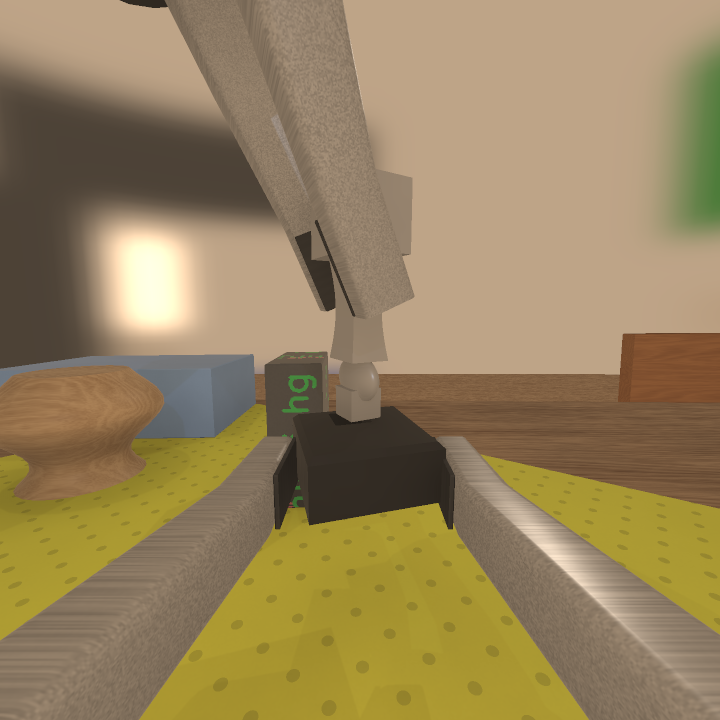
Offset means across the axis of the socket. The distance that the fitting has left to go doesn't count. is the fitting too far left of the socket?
no
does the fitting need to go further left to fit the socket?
yes
